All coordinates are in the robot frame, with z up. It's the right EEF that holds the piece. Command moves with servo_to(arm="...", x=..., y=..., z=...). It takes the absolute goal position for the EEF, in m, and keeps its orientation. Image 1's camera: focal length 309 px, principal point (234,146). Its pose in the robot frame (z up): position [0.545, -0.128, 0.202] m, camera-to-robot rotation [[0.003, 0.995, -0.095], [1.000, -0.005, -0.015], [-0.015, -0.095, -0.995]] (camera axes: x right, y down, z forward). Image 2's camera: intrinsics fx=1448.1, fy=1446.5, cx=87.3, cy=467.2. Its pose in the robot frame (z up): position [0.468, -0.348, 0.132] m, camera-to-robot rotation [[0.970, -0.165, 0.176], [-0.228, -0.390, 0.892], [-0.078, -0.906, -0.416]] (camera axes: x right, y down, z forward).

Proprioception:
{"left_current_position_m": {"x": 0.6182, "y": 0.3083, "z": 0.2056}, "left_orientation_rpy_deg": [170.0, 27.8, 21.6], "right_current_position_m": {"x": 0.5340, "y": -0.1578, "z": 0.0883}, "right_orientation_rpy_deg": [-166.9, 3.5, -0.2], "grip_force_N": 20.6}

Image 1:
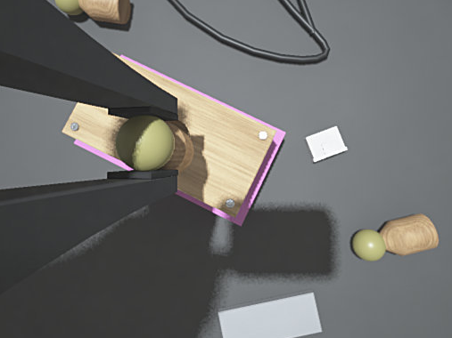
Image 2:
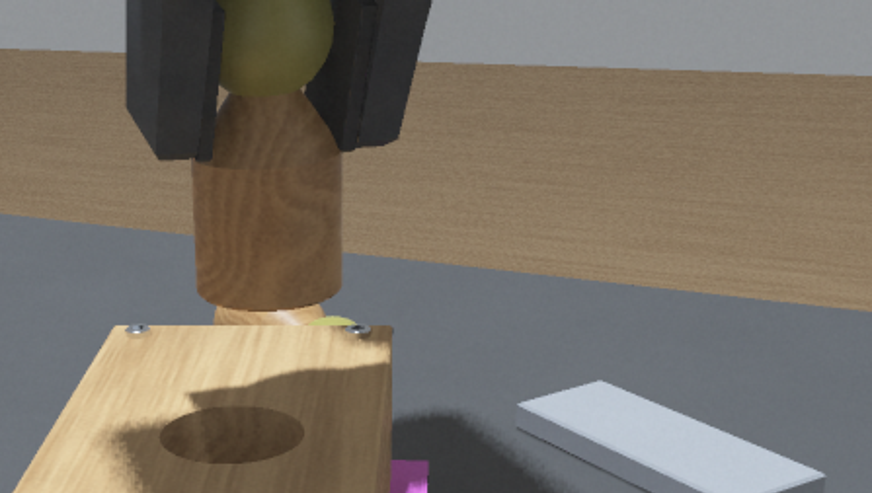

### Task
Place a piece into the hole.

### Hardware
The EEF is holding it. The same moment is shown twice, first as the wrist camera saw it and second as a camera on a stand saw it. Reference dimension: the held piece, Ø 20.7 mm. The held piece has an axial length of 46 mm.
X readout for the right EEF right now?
0.5340

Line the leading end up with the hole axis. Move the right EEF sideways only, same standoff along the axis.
servo_to(arm="right", x=0.5260, y=-0.1628, z=0.0883)
